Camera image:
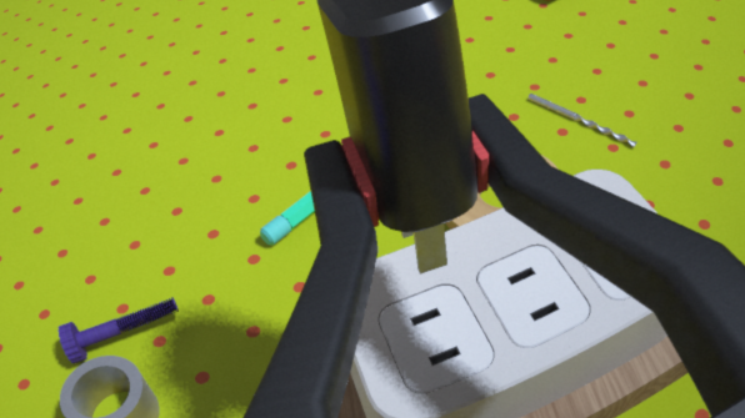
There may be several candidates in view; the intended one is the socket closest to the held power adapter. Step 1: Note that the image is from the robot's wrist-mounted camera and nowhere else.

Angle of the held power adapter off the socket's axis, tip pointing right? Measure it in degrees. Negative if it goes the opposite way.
+3
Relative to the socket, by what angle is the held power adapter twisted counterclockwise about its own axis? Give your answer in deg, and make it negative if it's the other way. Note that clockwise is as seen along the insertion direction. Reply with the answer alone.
-4
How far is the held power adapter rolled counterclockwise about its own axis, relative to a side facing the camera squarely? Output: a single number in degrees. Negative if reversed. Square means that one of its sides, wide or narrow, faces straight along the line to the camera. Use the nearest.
+13
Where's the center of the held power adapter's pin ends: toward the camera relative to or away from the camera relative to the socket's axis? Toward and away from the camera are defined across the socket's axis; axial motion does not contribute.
Away
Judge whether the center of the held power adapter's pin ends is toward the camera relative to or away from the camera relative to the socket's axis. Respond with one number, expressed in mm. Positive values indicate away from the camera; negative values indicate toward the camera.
+6
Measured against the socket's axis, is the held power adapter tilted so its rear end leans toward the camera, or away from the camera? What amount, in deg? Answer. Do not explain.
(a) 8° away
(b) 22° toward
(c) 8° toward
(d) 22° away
a
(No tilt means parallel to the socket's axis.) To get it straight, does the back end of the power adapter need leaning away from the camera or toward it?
Toward the camera
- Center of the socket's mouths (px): [434, 336]
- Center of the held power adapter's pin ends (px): [423, 250]
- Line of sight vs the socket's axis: 33°
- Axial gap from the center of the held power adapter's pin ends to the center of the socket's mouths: 26 mm
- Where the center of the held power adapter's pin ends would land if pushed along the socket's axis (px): [425, 317]
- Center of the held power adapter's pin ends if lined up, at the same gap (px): [435, 269]
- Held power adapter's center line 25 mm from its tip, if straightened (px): [418, 167]
